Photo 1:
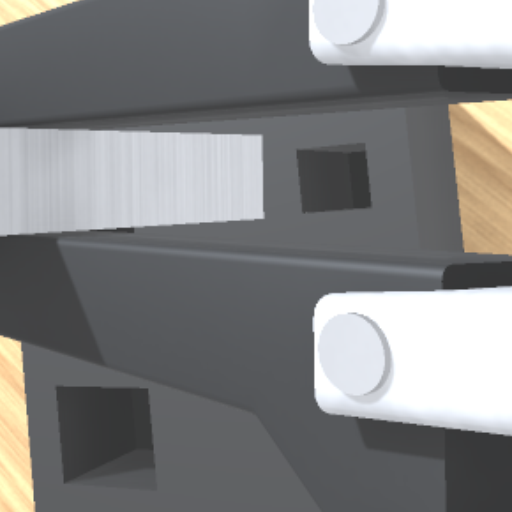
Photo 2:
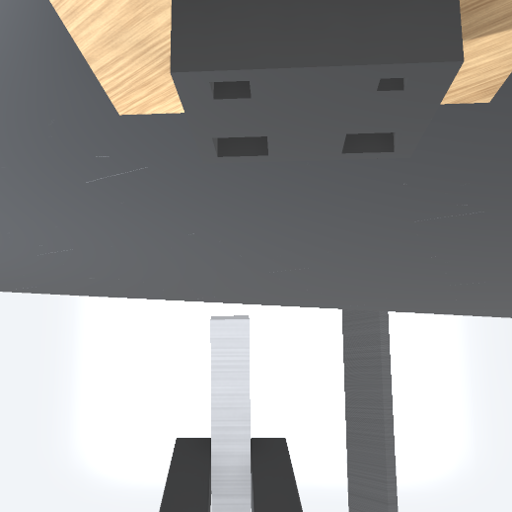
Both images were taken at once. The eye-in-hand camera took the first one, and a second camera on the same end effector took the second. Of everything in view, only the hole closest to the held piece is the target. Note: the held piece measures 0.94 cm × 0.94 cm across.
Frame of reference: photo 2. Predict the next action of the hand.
Tilt the held piece's rear end 12° toward the viewer, pivoting on its tip. Twist it 5° anticlockwise, as seen from its rear end. Move the held piece 3.0 mm away from the viewer. Then guide it straight in.
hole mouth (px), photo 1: (333, 178)
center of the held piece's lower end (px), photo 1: (224, 177)
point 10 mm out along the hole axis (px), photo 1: (316, 178)
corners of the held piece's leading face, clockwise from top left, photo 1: (187, 137), (262, 135), (263, 218), (188, 217)
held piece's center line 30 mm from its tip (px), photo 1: (63, 180)
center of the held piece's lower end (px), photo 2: (230, 317)
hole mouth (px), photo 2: (231, 90)
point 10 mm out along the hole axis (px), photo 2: (231, 125)
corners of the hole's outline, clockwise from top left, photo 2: (209, 82), (249, 80), (251, 98), (213, 99)
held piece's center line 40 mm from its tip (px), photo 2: (231, 482)
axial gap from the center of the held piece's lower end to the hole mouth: 60.7 mm
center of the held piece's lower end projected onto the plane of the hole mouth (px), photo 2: (229, 85)
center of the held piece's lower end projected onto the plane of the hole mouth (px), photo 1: (353, 176)

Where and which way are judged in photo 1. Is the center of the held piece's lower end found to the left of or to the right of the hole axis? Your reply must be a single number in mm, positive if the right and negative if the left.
3.0
